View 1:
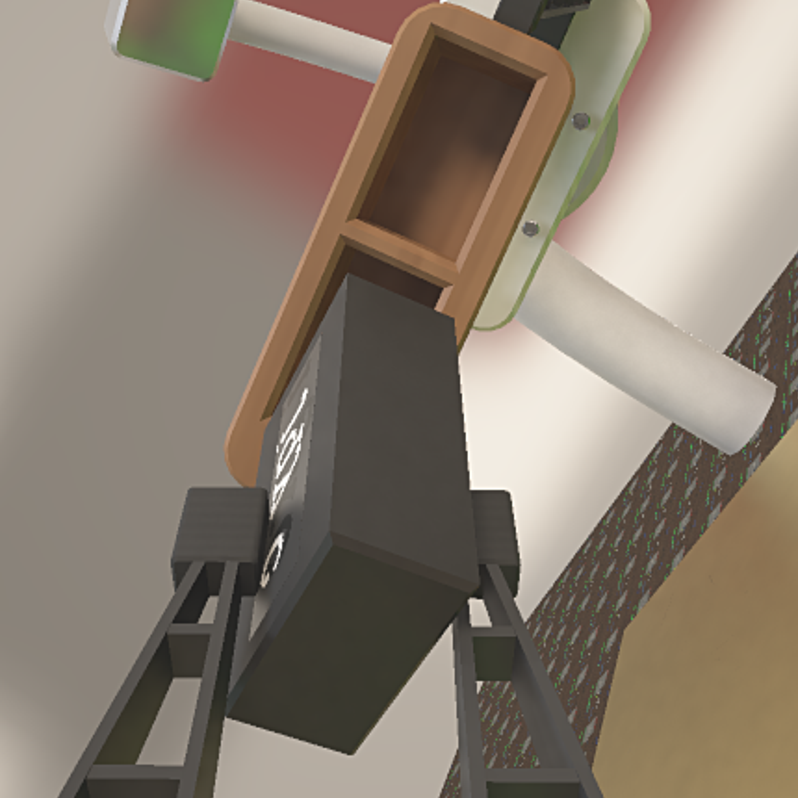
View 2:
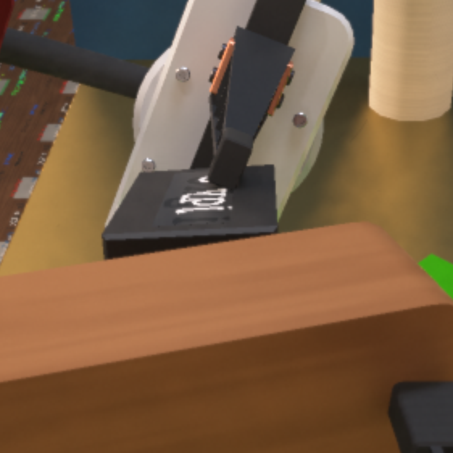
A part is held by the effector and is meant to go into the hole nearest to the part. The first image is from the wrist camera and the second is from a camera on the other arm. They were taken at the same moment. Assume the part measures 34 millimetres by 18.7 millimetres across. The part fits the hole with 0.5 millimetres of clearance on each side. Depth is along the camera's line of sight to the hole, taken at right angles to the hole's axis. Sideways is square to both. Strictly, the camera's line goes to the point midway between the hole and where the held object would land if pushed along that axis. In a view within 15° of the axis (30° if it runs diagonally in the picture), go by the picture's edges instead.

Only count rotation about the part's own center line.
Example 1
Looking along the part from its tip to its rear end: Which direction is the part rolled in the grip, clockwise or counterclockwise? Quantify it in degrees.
Counterclockwise, 25 deg
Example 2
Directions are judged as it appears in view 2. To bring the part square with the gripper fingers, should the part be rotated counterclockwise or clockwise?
Clockwise
